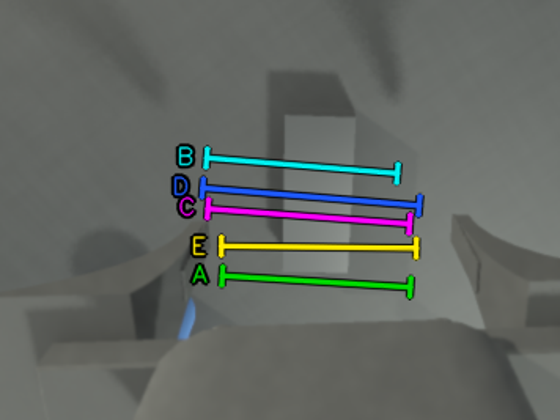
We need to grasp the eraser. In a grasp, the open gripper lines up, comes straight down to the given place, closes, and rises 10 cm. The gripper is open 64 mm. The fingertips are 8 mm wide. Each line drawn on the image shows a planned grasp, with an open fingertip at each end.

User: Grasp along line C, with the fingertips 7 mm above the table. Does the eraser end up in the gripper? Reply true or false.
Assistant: true
